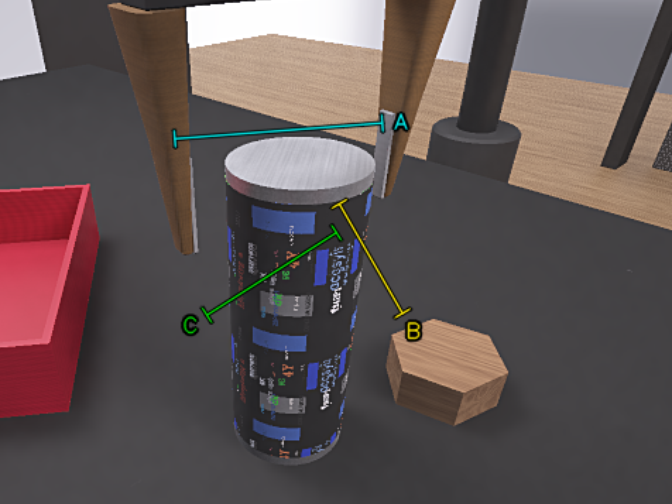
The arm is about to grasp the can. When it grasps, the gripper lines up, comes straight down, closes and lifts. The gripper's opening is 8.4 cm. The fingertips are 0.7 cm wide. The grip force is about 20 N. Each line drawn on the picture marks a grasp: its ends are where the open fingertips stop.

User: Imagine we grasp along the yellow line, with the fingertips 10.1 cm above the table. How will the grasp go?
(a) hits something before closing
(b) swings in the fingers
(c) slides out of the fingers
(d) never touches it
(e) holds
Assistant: c
